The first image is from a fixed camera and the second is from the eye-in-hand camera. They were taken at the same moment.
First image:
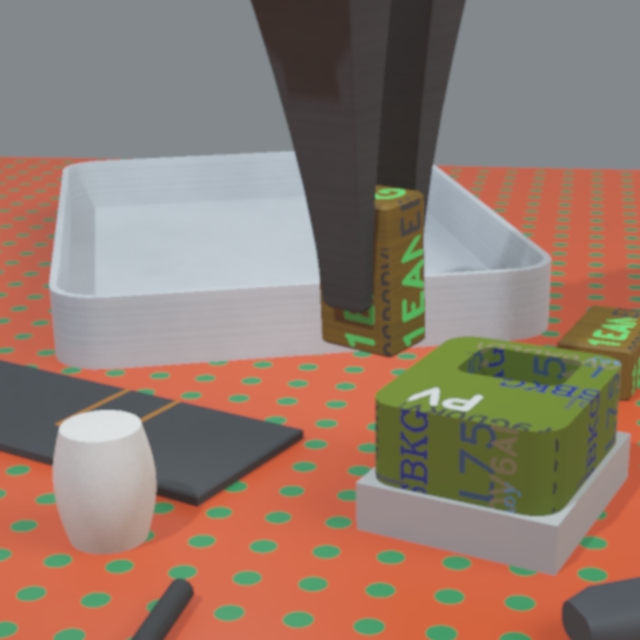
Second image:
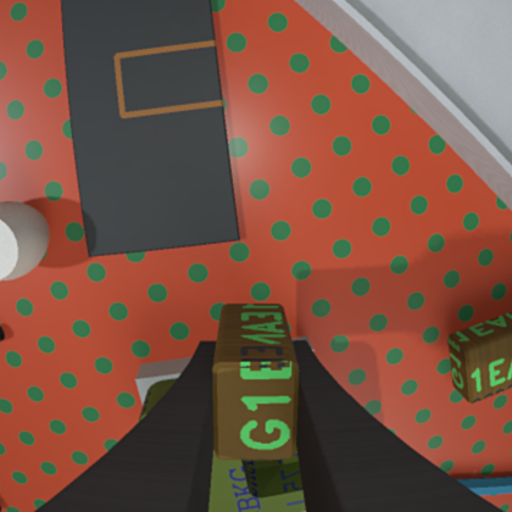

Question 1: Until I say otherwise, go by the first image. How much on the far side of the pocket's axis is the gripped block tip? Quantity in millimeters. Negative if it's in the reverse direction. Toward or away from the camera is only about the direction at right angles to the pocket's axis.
+15.6
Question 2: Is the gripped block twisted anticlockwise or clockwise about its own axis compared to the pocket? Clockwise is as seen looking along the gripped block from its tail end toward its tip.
Clockwise
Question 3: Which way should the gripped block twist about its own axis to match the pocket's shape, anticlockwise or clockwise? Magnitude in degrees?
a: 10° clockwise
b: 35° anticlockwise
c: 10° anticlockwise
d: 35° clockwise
c
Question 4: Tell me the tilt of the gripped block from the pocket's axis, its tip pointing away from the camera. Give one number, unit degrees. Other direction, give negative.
+2
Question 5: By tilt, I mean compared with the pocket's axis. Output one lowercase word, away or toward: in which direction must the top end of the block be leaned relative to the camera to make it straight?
away
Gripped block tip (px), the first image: (373, 341)
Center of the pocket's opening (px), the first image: (519, 365)
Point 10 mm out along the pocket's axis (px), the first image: (521, 327)
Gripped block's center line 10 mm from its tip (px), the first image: (372, 305)
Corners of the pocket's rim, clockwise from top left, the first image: (452, 370), (483, 345), (586, 361), (559, 388)
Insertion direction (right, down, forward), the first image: [0.02, 0.94, 0.35]
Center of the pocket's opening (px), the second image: (277, 460)
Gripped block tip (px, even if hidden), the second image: (252, 343)
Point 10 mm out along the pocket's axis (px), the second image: (280, 479)
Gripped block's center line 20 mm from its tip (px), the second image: (253, 374)
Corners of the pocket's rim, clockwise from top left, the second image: (234, 430), (305, 417), (317, 487), (251, 499)
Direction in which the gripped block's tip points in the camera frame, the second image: [0.00, 0.00, 1.00]
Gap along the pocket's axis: 0.5 mm
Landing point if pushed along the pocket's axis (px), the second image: (252, 342)
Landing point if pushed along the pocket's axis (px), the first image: (373, 343)
